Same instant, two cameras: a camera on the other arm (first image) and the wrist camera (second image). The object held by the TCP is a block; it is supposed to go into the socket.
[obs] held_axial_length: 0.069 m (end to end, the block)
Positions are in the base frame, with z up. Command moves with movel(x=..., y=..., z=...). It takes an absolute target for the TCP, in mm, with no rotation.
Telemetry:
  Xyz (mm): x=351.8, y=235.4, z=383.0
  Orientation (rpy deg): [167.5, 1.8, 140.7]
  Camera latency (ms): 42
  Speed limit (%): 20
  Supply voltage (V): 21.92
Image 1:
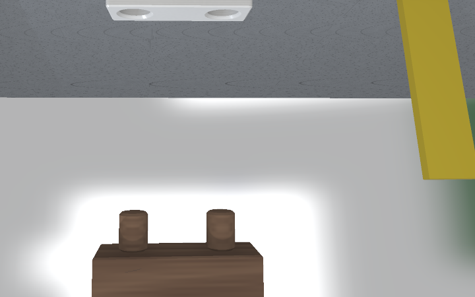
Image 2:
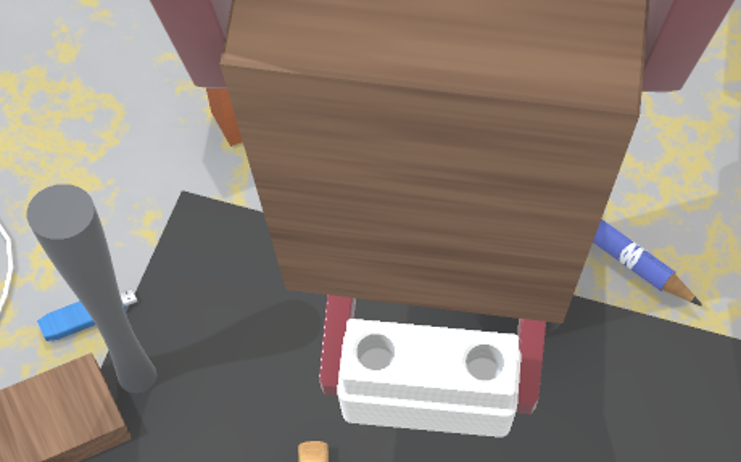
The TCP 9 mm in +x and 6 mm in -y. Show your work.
Now at x=351.8, y=235.4, z=383.0
Move by x=9.0, y=-6.0, z=0.0
x: 351.8 + 9.0 = 360.8
y: 235.4 - 6.0 = 229.4
z: 383.0 + 0.0 = 383.0
So: movel(x=360.8, y=229.4, z=383.0)
